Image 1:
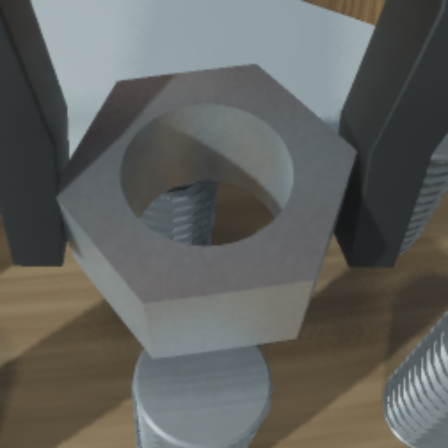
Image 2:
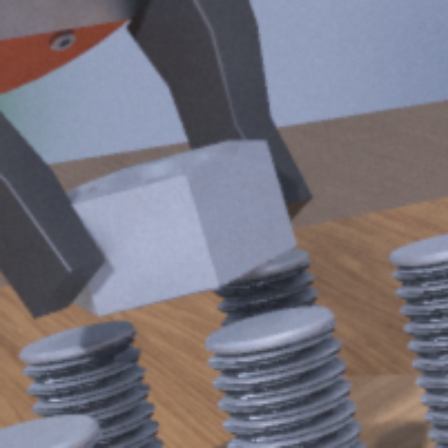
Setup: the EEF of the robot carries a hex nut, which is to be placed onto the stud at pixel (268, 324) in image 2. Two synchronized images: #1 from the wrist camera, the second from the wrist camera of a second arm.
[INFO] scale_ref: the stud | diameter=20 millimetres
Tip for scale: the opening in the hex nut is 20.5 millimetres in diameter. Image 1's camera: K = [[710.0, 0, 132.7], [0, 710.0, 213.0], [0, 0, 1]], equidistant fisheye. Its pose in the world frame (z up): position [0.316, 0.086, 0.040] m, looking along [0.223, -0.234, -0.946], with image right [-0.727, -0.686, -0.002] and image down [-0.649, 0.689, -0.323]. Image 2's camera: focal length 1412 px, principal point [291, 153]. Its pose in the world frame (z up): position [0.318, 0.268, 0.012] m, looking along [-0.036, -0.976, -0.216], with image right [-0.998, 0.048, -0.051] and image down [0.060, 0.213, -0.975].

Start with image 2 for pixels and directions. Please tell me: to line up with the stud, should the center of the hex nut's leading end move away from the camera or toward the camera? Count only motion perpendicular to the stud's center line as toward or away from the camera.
Toward
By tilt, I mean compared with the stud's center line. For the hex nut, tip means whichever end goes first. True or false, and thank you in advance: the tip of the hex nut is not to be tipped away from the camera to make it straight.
True
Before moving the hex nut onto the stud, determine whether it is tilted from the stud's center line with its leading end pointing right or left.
Right
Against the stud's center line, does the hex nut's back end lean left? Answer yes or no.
Yes
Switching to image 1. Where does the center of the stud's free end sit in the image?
[203, 381]
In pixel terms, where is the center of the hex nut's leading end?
[207, 241]
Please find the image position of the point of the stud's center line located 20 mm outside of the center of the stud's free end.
[215, 324]
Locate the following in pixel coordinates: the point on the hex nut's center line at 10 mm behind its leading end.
[207, 202]
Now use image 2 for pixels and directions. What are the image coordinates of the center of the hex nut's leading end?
[183, 276]
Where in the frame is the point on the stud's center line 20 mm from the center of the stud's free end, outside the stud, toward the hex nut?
[236, 191]
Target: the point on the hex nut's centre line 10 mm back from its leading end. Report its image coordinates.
[164, 214]
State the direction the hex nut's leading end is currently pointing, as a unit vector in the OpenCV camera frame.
[0.28, 0.95, 0.11]
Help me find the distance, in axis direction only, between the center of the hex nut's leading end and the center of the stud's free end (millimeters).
7.9 mm
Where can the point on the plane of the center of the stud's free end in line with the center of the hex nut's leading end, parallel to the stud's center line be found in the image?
[195, 325]
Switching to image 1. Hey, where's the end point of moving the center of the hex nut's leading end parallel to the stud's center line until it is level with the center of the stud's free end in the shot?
[203, 268]
